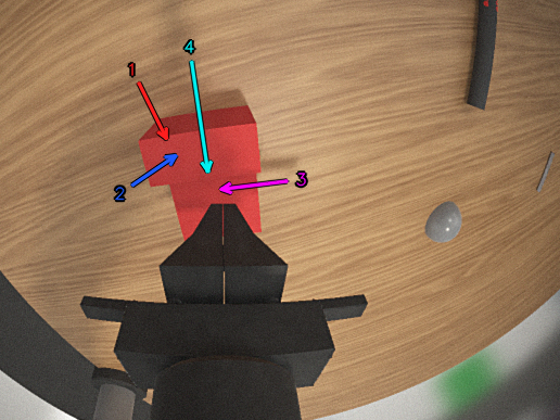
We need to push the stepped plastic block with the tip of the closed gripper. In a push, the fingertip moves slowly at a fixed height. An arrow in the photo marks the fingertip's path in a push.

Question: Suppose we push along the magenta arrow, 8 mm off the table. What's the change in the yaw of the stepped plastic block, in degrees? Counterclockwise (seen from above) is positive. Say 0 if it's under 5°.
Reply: -28
